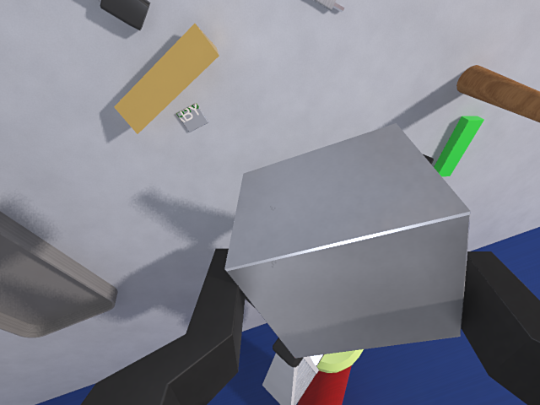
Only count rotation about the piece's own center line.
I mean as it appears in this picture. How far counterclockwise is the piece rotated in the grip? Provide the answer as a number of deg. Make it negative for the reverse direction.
22
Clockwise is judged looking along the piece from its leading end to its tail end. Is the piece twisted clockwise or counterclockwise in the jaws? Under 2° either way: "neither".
clockwise
